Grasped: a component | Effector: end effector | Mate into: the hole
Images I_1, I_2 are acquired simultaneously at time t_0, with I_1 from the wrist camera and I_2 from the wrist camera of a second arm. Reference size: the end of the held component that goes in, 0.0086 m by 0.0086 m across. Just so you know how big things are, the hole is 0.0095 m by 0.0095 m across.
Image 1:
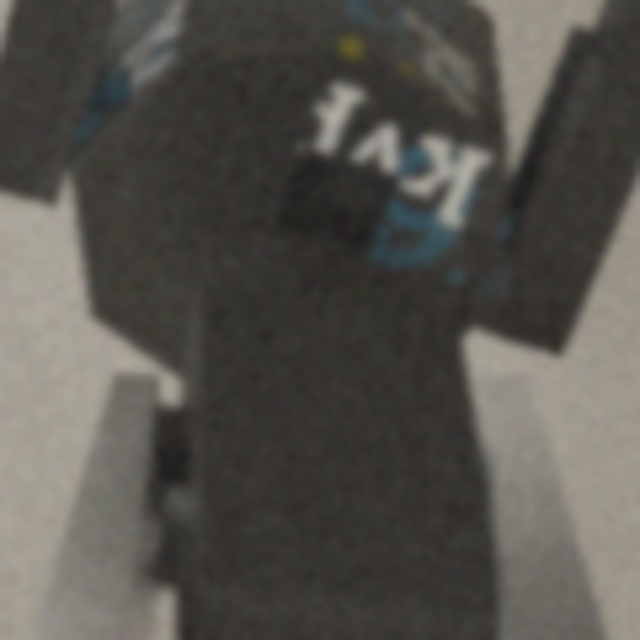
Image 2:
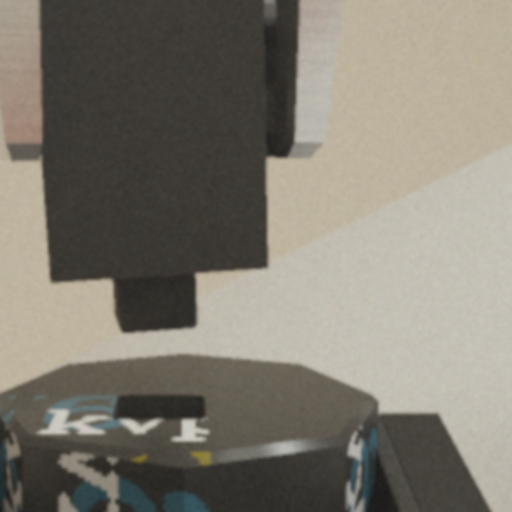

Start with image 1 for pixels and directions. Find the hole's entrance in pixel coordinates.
x=337, y=202
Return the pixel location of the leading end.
x=310, y=330
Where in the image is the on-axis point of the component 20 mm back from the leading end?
x=321, y=460
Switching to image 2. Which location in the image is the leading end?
x=155, y=322
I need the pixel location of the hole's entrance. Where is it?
x=160, y=406
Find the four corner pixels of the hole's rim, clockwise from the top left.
x=117, y=394, x=204, y=394, x=206, y=420, x=110, y=420
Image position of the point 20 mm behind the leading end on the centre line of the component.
x=146, y=142
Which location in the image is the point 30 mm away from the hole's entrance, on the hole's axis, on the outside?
x=158, y=112
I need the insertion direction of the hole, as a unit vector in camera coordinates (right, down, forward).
[0.00, 0.99, 0.17]
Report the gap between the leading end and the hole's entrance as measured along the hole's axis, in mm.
7.2
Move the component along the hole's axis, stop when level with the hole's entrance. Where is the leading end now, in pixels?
x=155, y=384
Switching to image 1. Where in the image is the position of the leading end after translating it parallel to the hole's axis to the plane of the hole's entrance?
x=311, y=286
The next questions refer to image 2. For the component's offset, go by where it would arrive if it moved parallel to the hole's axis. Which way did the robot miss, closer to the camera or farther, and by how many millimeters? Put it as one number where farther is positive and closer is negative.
+9.3 mm
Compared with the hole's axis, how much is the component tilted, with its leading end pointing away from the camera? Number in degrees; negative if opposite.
3
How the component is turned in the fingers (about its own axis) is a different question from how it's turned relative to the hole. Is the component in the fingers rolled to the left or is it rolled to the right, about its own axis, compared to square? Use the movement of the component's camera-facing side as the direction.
left
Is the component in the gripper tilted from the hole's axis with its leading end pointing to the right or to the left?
right
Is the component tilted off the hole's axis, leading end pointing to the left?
no
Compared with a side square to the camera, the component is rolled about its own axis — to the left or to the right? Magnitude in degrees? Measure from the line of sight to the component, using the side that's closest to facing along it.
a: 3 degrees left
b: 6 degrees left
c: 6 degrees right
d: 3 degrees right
c
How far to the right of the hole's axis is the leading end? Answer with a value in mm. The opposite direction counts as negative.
-0.5
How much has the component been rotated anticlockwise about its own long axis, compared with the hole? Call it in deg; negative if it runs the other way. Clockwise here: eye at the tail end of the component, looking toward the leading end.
9
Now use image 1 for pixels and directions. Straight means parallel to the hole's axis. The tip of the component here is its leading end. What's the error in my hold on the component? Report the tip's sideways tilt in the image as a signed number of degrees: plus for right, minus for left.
-3°
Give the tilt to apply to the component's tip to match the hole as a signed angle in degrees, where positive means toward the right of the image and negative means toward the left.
+3°
